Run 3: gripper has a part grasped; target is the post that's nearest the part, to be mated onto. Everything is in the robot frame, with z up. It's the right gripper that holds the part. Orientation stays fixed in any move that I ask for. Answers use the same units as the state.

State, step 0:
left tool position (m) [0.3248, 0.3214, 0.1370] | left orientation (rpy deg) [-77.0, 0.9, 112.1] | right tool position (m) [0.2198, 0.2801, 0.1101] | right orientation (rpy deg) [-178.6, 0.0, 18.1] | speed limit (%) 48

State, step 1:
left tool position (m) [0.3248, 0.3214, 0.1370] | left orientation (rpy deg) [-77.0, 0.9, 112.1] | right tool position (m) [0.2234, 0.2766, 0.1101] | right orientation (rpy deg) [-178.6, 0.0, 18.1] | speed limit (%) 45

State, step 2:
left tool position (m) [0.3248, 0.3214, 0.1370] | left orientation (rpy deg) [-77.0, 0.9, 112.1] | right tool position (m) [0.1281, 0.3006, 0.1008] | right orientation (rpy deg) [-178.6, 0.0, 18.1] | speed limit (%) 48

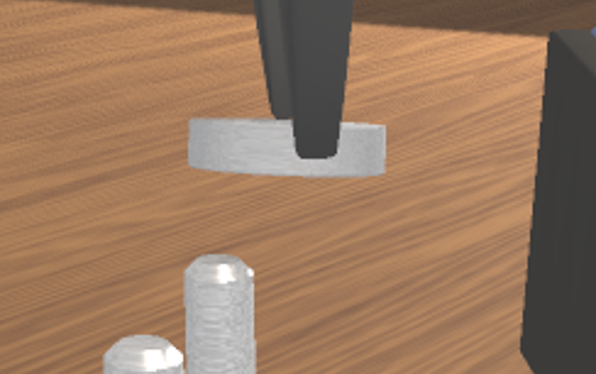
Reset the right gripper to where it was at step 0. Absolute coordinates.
[0.2198, 0.2801, 0.1101]
